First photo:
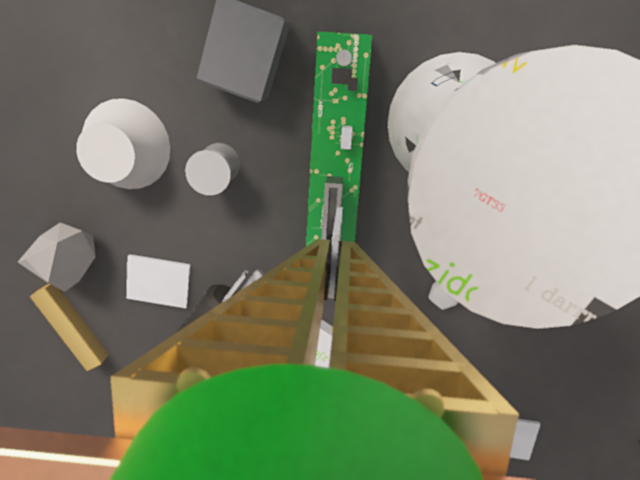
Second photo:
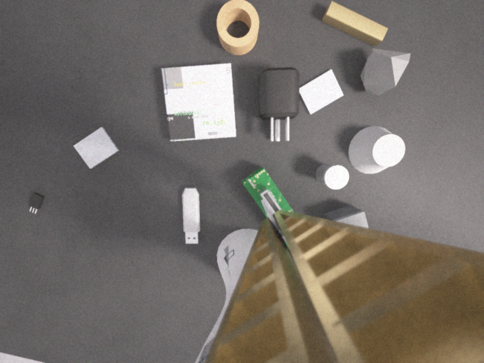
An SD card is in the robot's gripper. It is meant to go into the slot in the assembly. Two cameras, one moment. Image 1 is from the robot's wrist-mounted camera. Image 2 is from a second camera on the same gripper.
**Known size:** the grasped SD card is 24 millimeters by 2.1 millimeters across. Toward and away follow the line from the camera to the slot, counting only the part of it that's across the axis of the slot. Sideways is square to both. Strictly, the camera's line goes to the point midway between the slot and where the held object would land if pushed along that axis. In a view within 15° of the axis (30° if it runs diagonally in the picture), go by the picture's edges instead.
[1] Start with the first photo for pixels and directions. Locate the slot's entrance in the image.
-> (331, 216)
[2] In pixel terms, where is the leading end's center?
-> (337, 236)
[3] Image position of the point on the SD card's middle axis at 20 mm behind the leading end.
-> (335, 254)
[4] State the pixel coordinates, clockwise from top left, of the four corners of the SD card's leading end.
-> (337, 207), (342, 207), (338, 264), (332, 264)
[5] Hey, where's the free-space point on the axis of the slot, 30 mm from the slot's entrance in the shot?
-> (327, 240)
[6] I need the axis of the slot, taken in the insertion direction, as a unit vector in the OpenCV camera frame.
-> [0.07, -0.33, 0.94]
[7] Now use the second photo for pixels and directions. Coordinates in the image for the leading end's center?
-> (271, 213)
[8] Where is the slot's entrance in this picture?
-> (273, 206)
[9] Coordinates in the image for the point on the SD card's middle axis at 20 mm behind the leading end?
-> (276, 222)
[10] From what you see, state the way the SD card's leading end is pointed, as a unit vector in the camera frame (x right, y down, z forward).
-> [0.00, -0.17, 0.98]
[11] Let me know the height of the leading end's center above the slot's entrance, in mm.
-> 17.5
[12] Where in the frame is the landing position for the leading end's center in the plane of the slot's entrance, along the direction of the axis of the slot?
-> (268, 206)
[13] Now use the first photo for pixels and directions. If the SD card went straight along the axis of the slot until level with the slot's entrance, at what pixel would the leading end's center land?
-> (339, 223)
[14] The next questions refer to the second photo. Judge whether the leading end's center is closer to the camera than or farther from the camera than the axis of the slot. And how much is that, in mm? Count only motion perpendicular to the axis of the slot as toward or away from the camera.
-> 2.1 mm closer
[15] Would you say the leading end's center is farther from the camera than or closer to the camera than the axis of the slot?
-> closer
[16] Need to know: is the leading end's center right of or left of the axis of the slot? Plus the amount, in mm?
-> 3.8 mm left
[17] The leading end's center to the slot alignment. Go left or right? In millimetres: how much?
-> 3.8 mm right
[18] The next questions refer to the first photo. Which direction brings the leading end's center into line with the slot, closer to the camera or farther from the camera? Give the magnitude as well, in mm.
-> 2.2 mm closer
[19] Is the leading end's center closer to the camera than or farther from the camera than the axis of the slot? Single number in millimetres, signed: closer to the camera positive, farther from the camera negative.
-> -2.2
